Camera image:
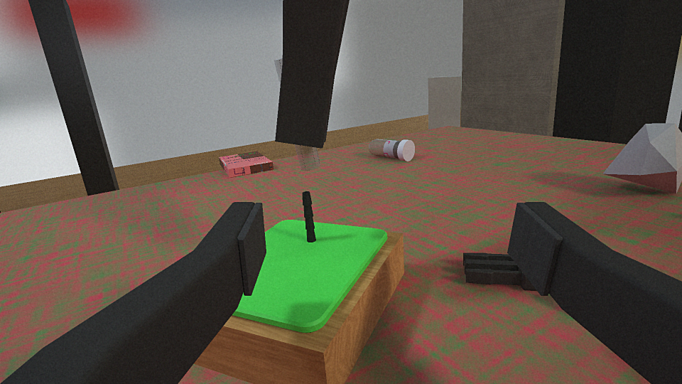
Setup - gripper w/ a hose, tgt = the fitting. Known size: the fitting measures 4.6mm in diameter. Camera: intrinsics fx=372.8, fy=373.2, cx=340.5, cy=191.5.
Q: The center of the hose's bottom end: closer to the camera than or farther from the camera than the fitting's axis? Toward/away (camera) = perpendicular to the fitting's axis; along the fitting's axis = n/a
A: Closer
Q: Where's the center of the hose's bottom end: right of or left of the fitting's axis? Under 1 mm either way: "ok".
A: Right
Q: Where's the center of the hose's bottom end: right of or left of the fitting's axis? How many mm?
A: 3 mm right
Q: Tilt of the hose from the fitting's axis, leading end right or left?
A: Right
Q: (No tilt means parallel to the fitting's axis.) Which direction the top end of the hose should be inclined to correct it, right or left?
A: It should be inclined to the right.
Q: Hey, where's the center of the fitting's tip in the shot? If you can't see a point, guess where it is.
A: (306, 192)
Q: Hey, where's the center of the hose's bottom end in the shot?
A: (310, 167)
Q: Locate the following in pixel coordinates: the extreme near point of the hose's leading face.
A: (311, 170)
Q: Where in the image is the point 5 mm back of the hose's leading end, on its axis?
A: (308, 156)
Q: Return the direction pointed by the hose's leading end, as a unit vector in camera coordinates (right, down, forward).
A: [0.19, 0.91, 0.38]
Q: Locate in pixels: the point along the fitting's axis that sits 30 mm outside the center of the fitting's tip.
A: (298, 128)
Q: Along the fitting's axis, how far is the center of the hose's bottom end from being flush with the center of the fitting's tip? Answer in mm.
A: 13 mm
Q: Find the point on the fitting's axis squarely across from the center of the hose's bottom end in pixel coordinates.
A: (303, 166)
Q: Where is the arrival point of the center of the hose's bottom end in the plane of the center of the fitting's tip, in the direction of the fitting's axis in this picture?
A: (313, 193)
